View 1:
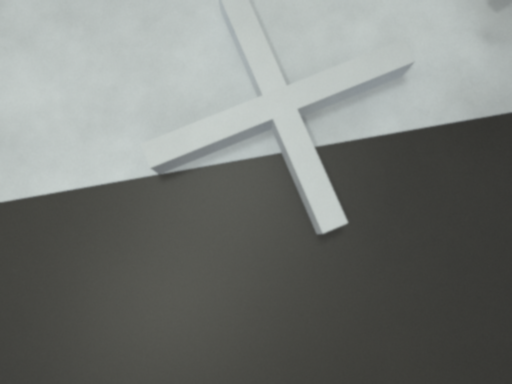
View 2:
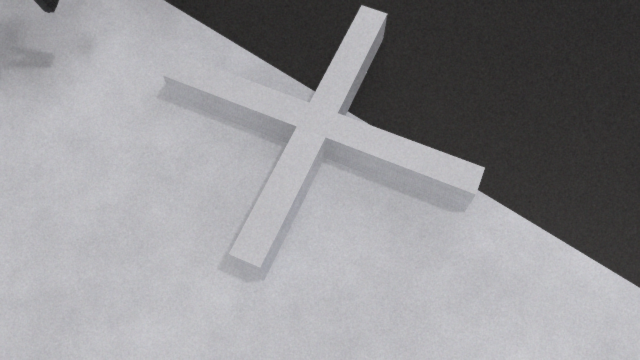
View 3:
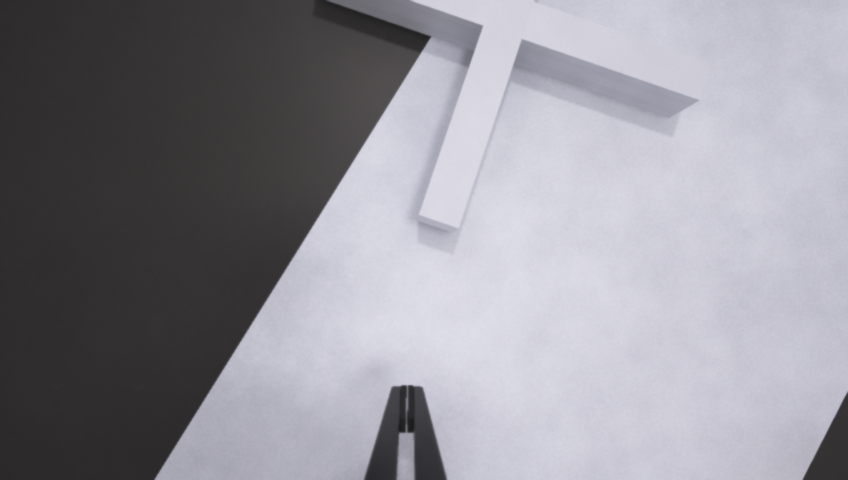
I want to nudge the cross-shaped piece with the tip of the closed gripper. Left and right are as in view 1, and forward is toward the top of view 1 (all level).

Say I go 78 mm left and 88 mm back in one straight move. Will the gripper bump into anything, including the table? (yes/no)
no
